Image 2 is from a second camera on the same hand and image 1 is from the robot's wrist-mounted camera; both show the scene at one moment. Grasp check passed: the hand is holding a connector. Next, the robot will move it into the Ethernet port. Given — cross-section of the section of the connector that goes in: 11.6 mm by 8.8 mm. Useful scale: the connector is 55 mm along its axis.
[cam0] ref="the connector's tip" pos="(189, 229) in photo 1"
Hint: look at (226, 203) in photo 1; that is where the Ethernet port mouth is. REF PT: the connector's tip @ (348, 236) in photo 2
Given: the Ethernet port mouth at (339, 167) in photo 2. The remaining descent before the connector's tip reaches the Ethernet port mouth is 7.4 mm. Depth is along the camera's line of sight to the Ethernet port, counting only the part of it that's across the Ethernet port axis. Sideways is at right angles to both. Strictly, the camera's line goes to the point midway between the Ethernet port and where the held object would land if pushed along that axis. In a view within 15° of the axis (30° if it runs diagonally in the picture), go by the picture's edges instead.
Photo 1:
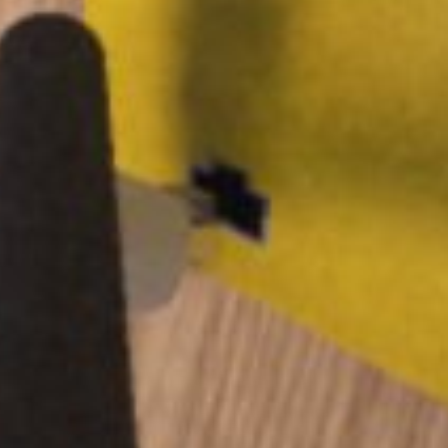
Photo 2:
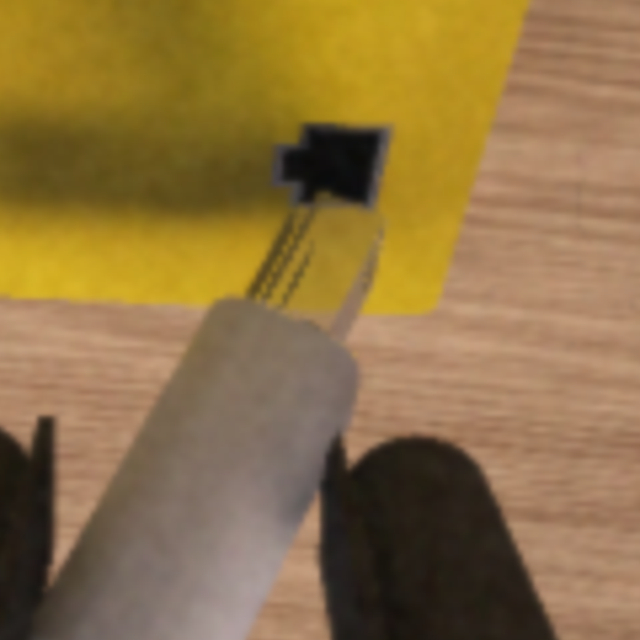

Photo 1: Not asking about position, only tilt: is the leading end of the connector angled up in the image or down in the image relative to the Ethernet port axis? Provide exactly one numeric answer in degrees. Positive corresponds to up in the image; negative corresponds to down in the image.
-15
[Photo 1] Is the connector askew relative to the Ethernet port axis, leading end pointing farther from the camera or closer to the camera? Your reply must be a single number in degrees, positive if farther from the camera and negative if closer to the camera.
20
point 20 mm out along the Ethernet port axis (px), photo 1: (142, 275)
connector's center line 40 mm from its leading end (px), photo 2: (158, 598)
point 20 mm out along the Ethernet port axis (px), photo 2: (349, 343)
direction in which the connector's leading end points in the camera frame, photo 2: [0.49, -0.70, 0.52]
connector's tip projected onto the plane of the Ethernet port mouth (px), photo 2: (345, 174)
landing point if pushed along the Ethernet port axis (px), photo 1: (219, 203)
